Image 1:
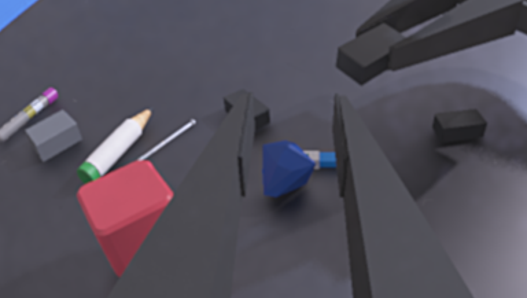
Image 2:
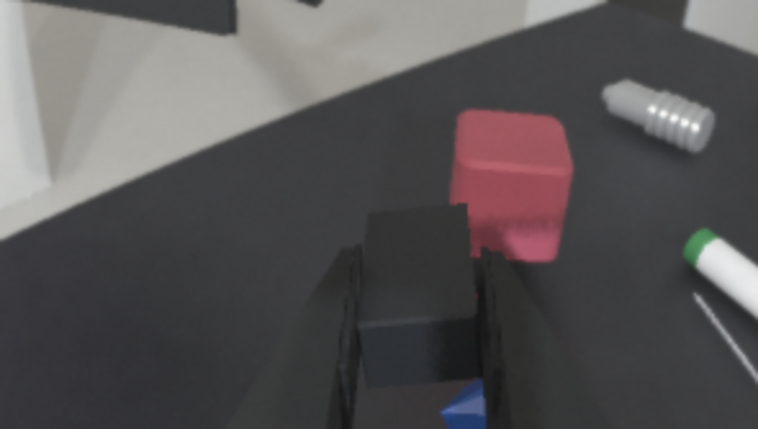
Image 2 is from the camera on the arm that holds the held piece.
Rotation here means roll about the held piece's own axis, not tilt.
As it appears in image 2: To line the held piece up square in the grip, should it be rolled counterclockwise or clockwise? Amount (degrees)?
clockwise, 7°
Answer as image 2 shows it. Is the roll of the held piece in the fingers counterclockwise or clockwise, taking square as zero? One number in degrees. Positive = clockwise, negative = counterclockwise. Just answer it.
-7
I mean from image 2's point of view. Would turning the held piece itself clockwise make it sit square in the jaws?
yes
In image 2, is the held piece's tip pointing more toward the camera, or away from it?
away
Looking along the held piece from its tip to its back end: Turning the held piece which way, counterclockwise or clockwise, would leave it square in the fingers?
counterclockwise
